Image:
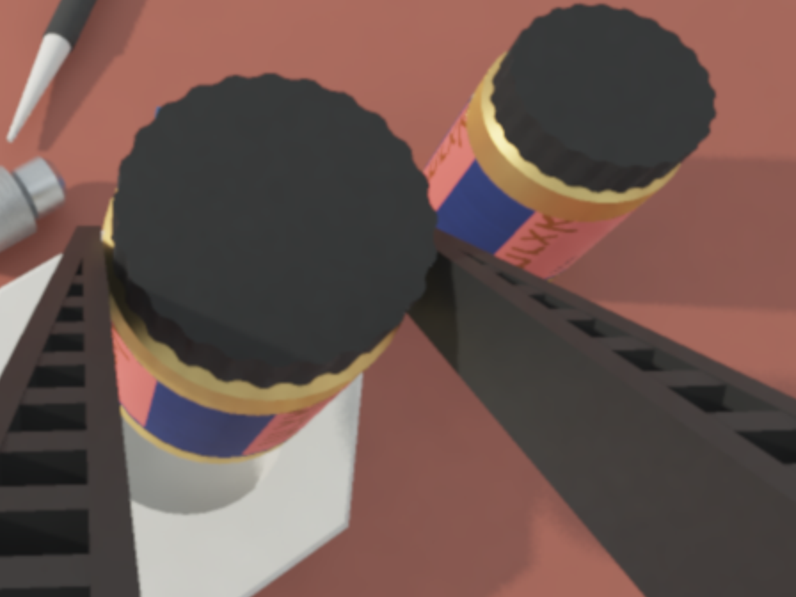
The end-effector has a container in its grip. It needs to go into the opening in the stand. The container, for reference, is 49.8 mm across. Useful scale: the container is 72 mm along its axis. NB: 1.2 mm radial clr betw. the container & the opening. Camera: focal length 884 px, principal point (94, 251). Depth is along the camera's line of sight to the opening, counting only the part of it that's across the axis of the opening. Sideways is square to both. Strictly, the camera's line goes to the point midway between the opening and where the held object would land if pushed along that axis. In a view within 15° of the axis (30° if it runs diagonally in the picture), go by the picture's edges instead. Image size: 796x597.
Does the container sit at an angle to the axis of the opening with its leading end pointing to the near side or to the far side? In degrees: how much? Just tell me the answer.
Far side, 2°
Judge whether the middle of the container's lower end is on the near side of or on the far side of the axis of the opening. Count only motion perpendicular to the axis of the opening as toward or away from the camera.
Far side
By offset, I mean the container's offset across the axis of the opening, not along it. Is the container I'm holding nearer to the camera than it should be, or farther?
It's farther than it should be.
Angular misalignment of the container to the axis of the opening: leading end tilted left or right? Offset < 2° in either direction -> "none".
none
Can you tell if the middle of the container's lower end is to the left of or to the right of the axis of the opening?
Right
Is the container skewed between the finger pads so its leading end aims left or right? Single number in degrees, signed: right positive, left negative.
0
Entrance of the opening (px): (181, 406)
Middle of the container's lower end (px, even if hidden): (211, 351)
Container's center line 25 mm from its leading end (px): (228, 314)
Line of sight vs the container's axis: 18°
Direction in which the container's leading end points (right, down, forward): [0.00, 0.39, 0.92]
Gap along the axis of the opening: 29.0 mm
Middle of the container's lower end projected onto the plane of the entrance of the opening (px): (197, 389)
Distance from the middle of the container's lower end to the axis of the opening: 6.2 mm
